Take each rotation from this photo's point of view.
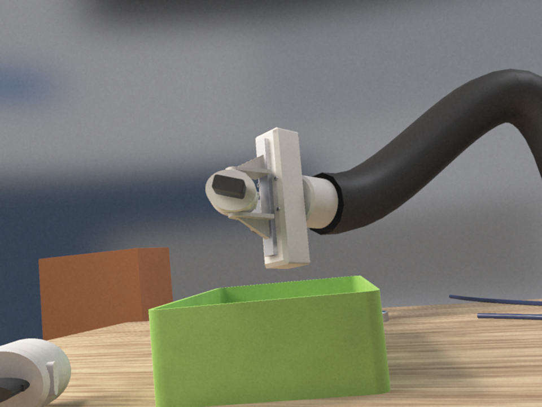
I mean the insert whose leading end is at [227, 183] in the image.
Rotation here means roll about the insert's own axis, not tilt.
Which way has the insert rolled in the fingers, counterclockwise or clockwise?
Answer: clockwise
